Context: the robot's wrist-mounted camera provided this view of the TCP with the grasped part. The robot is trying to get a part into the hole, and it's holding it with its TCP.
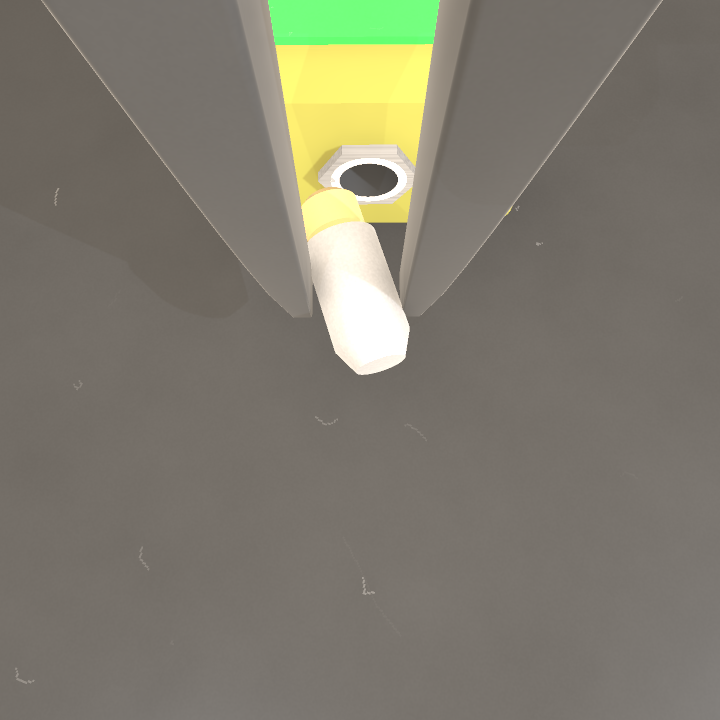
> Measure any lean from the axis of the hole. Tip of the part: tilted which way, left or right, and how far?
17° to the left
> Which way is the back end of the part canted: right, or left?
It's canted right.
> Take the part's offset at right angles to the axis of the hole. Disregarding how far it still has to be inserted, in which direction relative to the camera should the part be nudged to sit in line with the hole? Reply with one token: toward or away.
away
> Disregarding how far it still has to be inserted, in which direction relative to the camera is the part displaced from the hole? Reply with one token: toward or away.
toward
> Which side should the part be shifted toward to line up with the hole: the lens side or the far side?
the far side
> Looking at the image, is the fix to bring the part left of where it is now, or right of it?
The fix is to bring it right.
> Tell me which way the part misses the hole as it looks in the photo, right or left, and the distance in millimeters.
Left, 12 millimeters
